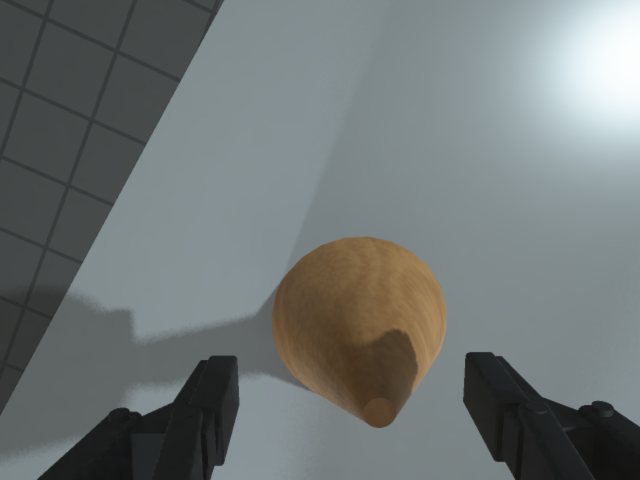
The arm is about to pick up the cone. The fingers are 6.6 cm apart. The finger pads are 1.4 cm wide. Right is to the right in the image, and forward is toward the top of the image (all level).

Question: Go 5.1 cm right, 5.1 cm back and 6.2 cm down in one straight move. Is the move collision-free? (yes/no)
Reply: no
